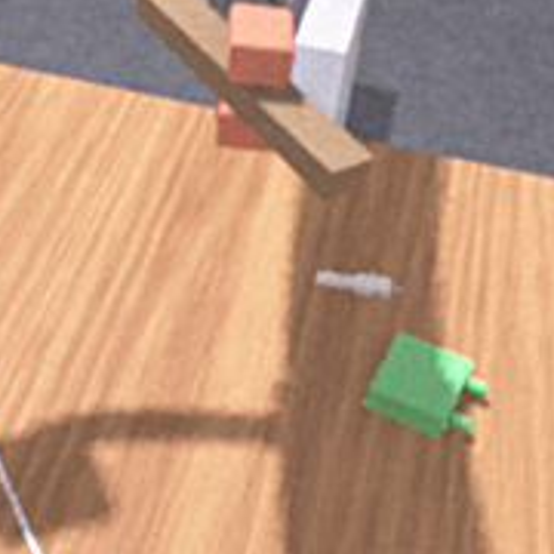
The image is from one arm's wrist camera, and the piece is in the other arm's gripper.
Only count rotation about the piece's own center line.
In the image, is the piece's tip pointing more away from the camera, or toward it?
toward

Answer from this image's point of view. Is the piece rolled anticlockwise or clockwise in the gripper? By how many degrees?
0°
